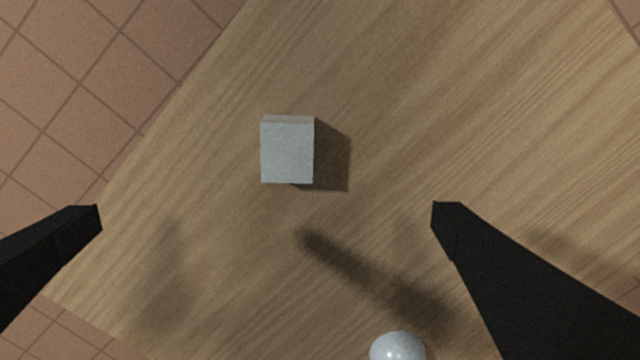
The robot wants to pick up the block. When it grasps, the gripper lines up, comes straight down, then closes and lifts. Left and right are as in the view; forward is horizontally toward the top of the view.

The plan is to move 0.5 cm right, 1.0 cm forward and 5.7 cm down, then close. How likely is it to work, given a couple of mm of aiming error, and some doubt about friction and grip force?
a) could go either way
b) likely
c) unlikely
b

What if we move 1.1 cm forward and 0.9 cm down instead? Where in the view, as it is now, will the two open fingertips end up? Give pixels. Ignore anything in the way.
(107, 173) and (426, 170)

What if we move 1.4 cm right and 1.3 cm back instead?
(155, 253) and (472, 250)

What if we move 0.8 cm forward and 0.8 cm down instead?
(109, 182) and (426, 180)

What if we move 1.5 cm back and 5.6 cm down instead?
(171, 189) and (393, 187)
